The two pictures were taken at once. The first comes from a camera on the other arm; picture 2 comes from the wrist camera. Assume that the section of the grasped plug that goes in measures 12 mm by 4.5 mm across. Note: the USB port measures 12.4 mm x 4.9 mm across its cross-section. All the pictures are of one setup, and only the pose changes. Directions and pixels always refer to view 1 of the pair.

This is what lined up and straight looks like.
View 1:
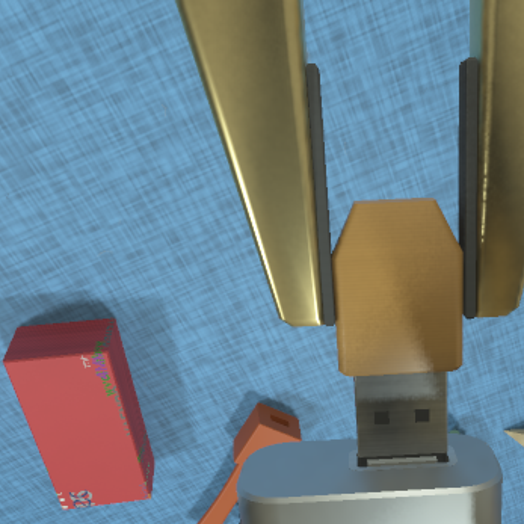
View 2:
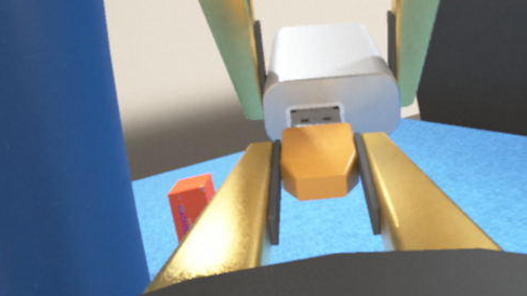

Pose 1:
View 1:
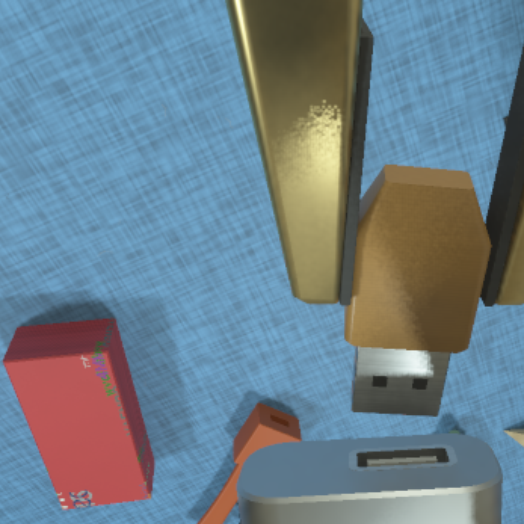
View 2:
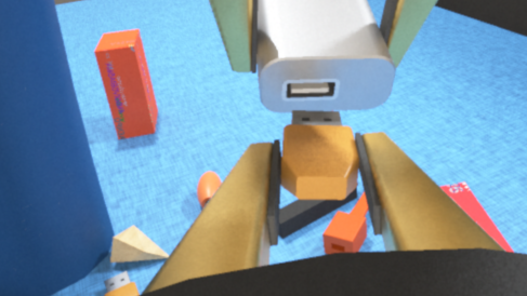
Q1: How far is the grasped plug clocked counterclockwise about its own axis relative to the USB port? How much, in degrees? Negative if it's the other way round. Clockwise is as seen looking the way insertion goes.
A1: 0

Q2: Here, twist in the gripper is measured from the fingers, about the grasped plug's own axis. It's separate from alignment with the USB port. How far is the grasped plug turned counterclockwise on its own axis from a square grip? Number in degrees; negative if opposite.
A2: -7

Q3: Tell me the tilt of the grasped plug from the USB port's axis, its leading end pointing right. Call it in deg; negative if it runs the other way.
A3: -8

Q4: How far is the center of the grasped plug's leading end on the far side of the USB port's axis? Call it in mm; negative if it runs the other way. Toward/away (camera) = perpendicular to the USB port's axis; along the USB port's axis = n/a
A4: +4.2

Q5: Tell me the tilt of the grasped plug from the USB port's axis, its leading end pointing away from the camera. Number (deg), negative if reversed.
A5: +19
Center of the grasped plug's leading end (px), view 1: [394, 405]

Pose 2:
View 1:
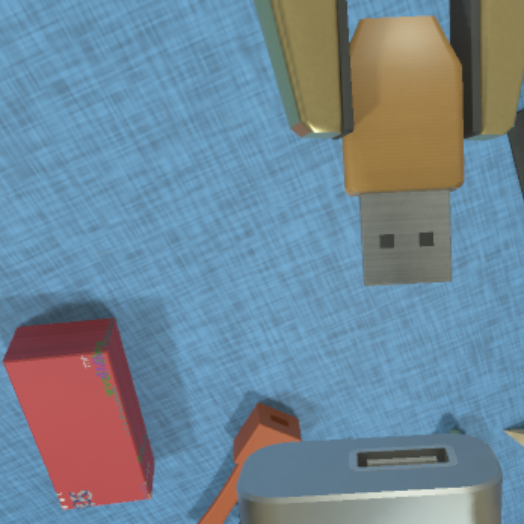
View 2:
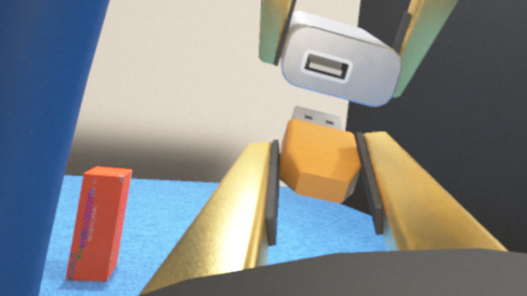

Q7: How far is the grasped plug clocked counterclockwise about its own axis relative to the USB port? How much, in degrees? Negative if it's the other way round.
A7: 0

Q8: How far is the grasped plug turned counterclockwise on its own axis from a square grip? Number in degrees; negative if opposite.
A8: -20

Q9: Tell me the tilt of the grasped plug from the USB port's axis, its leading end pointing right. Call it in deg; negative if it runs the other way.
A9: +1

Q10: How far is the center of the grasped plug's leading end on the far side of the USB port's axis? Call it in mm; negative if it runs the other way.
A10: +10.3

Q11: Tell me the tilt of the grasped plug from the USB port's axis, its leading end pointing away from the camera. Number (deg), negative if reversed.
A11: -8
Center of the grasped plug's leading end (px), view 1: [407, 283]

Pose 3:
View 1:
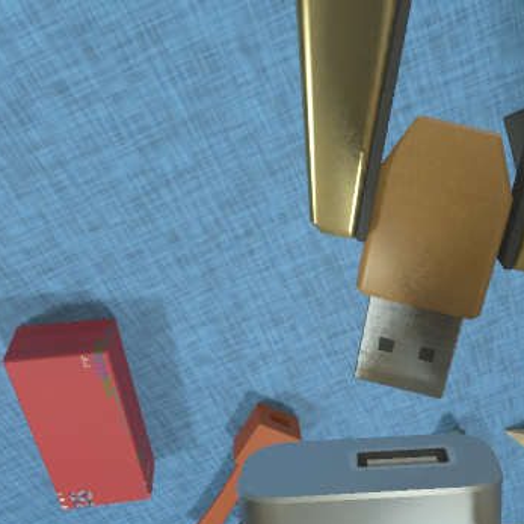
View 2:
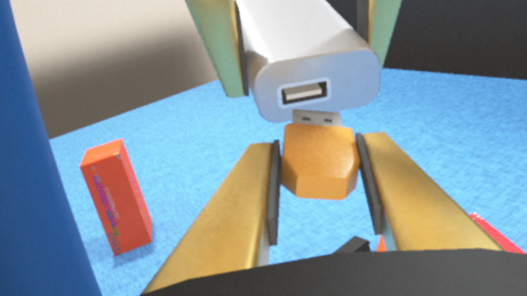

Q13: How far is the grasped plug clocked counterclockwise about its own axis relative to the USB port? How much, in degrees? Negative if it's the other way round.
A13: -10

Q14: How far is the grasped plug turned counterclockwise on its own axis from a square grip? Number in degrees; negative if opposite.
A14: -10

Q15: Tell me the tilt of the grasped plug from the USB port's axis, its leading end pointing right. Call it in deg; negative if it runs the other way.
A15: -14

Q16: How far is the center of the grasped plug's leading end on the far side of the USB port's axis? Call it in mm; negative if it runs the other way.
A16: +2.1

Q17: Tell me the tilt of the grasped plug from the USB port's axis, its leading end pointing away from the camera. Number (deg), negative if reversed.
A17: +7
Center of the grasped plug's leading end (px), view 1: [399, 382]

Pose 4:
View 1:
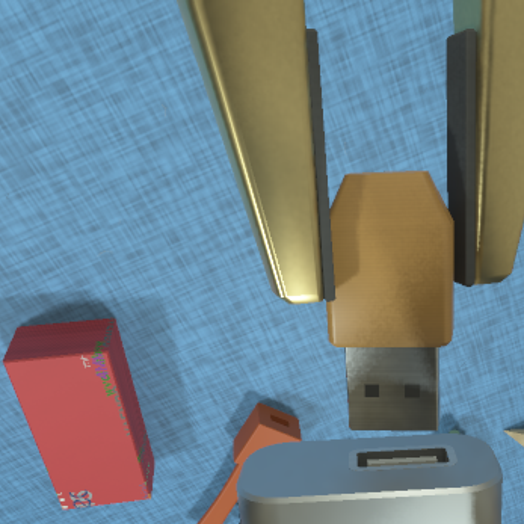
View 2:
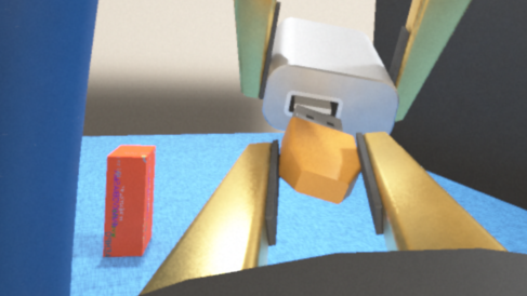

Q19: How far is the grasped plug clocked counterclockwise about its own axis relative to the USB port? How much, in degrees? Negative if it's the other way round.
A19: -10

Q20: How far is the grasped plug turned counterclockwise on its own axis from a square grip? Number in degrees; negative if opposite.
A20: -25

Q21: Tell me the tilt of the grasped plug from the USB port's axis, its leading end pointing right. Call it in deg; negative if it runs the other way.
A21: 0

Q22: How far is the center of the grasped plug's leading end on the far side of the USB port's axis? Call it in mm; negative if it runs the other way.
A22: +1.4

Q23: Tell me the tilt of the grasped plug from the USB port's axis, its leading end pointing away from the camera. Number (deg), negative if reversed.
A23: 0
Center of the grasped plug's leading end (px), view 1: [395, 425]
